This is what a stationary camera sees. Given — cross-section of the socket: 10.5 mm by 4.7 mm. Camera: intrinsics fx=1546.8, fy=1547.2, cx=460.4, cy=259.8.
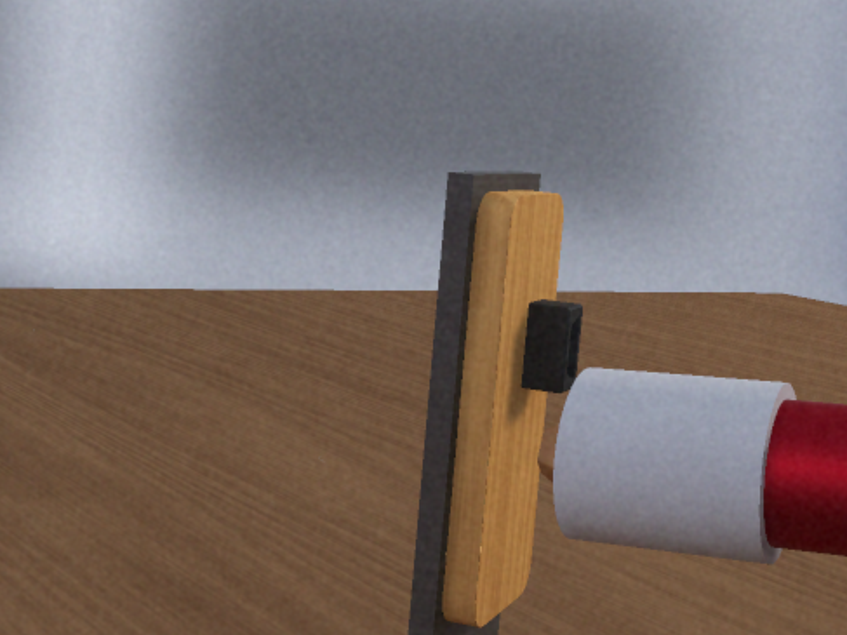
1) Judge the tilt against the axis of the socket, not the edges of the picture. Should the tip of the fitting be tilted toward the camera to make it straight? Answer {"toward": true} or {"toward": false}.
{"toward": true}
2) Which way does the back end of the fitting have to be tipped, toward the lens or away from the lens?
Away from the lens
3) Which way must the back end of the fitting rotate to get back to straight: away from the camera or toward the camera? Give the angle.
Away from the camera, 5°
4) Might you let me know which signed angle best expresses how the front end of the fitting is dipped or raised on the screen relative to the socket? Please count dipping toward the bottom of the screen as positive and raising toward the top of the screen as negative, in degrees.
+3°
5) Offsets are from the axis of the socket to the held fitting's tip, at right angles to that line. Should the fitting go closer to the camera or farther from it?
Farther
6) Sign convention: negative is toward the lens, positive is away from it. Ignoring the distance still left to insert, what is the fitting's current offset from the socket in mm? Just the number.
-24.1
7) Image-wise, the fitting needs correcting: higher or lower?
Higher
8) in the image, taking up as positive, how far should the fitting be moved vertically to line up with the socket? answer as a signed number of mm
+15.4 mm
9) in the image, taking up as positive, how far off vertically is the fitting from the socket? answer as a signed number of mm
-15.4 mm
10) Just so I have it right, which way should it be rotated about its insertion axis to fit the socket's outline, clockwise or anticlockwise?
Anticlockwise
